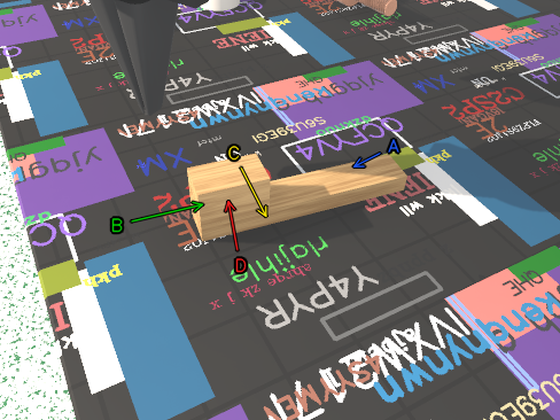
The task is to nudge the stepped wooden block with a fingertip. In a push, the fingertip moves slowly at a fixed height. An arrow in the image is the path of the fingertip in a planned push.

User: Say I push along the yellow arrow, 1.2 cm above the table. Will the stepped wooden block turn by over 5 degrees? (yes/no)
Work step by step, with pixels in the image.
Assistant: The push goes from [241, 167] to [265, 216].
In the image, it goes mostly down.
The center of mass is at [275, 192].
The push's line passes left of the center of mass.
Pushing down, left of the center of mass, turns it counterclockwise.
Answer: yes
